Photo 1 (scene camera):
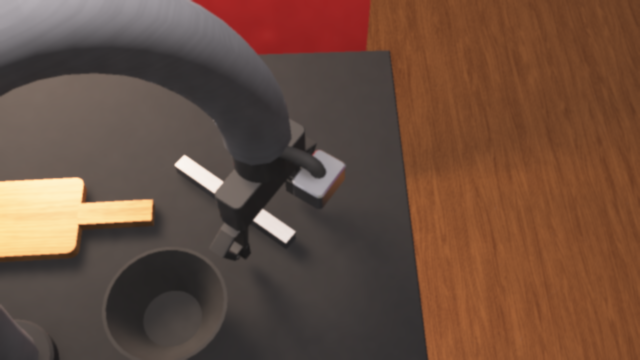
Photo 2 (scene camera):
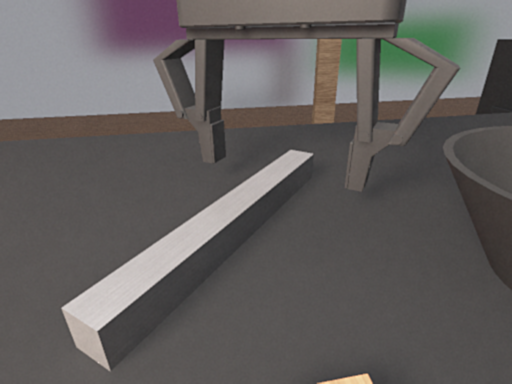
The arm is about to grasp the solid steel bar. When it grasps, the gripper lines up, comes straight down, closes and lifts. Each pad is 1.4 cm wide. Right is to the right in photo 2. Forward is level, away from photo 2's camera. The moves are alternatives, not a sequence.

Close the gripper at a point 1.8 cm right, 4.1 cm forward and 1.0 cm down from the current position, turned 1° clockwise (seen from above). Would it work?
No

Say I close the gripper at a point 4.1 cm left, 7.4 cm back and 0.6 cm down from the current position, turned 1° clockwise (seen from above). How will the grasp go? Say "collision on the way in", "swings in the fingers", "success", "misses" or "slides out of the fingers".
success

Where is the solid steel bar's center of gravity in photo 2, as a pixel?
[236, 216]

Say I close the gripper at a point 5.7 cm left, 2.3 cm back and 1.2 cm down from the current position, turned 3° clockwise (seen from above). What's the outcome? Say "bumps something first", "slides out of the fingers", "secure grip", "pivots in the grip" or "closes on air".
bumps something first

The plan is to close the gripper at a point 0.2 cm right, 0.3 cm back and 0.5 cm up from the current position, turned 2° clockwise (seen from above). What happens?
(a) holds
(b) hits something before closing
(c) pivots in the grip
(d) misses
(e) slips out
d

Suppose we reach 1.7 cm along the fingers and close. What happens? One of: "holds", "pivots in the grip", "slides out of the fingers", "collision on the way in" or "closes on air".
collision on the way in
